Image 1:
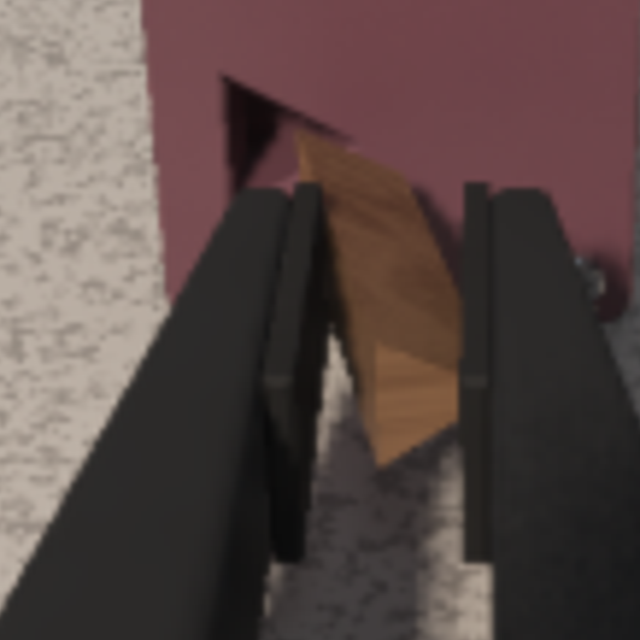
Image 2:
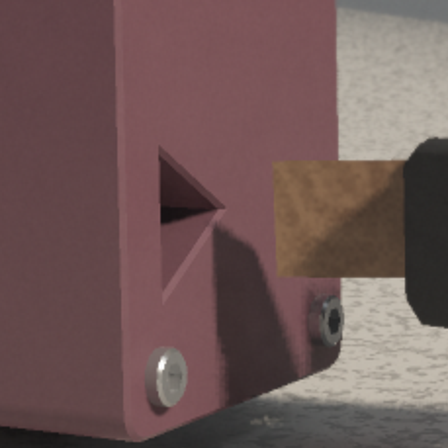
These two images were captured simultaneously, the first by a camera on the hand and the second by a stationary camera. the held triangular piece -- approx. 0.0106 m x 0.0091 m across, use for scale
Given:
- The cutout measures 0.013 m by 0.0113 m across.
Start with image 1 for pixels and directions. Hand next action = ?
Tilt the held triangular piece's rear end 12.7° left and 3.8° away from the camera, pivoting on its tip. Move the held triangular piece 0.60 cm left and 0.12 cm away from the camera. Then push it straight in.
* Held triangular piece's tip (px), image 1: [334, 180]
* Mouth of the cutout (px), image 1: [270, 145]
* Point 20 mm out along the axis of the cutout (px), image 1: [248, 256]
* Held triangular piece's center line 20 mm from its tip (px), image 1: [376, 291]
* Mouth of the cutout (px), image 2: [183, 219]
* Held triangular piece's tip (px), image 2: [282, 214]
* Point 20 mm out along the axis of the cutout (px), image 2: [386, 231]
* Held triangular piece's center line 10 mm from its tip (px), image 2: [391, 214]
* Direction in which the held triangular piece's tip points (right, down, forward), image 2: [-0.93, 0.03, 0.38]
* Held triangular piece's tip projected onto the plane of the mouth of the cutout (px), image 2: [215, 211]
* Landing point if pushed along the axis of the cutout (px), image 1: [339, 144]
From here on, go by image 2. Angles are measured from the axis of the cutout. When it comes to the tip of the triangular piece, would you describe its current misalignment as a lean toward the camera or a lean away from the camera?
Toward
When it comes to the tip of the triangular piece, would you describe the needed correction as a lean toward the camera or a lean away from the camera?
Away
